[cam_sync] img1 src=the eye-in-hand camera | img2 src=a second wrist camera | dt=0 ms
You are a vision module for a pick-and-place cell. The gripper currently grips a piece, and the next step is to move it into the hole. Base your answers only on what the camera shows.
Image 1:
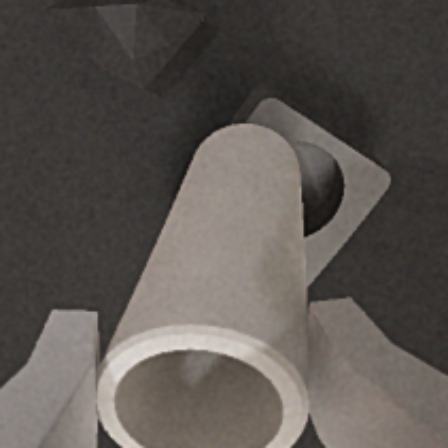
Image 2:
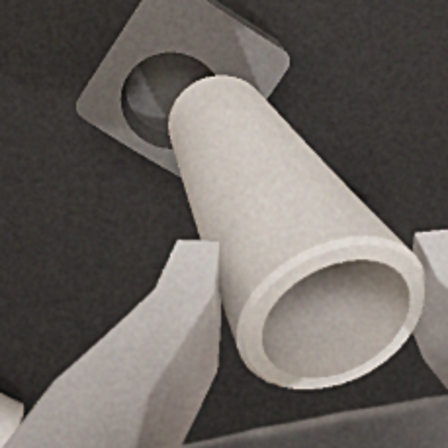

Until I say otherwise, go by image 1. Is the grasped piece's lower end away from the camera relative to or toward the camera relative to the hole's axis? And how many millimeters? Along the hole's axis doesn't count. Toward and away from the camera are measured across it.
toward, 13 mm

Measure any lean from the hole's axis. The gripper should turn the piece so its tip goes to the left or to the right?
So the tip goes to the left.

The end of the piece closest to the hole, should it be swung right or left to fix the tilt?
It should be swung left.

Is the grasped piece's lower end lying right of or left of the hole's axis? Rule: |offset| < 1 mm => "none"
left
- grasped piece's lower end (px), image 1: (244, 176)
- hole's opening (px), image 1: (291, 192)
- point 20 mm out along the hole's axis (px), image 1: (300, 215)
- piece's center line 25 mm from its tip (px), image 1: (239, 205)
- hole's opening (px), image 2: (171, 102)
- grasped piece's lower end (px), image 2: (219, 124)
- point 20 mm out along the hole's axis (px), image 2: (170, 120)
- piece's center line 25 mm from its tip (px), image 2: (233, 149)
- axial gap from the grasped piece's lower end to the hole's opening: 4 mm
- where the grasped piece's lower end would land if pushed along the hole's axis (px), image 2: (219, 121)
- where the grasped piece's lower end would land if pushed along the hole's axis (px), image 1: (244, 172)

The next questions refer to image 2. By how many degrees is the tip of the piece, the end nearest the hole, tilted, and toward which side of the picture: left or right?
7° to the left

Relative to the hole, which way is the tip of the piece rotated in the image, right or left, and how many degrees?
Left, 7 degrees
